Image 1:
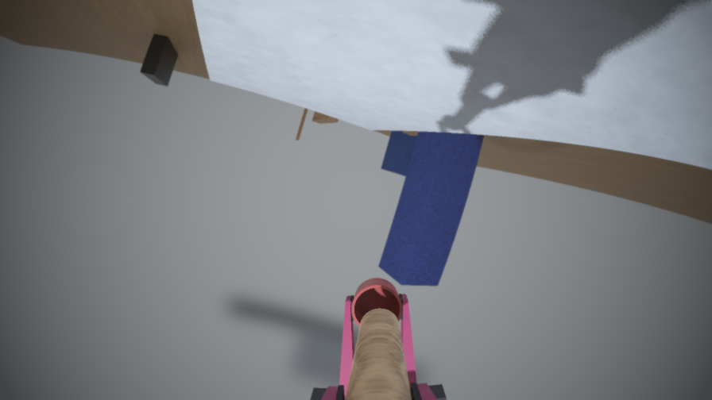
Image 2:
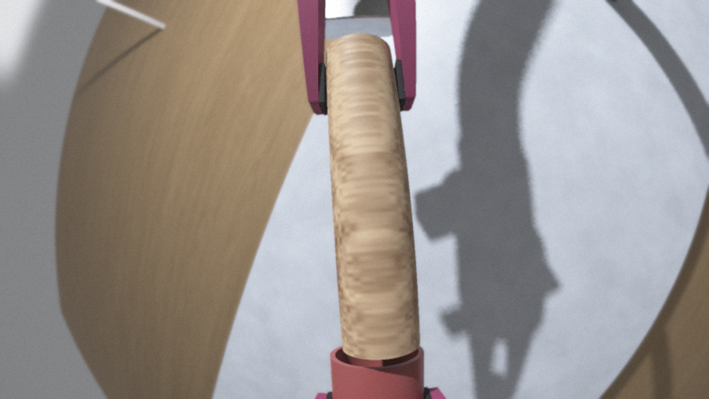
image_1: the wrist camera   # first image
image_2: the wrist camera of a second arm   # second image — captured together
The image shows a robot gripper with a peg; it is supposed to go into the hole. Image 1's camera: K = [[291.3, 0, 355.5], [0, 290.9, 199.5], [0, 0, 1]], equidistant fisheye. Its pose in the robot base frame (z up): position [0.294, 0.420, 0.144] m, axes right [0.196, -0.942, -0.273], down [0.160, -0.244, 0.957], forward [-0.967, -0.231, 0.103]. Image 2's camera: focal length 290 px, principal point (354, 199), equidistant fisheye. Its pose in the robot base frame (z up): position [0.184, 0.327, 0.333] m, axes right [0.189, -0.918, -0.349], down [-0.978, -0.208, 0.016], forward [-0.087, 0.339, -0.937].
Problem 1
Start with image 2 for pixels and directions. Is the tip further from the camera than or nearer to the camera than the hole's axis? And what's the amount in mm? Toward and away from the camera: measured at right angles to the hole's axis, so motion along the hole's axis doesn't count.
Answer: nearer, 10.8 mm
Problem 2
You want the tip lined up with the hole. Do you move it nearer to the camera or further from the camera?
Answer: further
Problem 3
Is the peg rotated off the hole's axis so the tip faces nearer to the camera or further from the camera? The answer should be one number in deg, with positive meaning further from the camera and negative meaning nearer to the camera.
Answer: 3.0
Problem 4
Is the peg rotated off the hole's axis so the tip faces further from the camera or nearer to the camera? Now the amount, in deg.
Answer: further, 3.0 deg
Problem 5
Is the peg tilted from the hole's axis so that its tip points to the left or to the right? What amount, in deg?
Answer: right, 1.3 deg
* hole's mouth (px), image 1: (377, 309)
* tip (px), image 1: (379, 326)
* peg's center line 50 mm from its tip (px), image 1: (379, 358)
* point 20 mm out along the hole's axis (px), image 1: (377, 317)
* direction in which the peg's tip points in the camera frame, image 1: [0.08, 0.06, 0.99]
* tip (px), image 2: (381, 345)
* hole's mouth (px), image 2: (376, 352)
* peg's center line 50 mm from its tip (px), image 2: (371, 204)
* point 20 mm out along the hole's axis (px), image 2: (375, 303)
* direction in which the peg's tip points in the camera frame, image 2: [0.07, 0.99, -0.16]
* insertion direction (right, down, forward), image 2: [0.04, 0.98, -0.21]
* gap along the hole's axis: 6.3 mm
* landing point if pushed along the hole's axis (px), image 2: (381, 361)
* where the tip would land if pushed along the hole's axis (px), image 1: (379, 323)
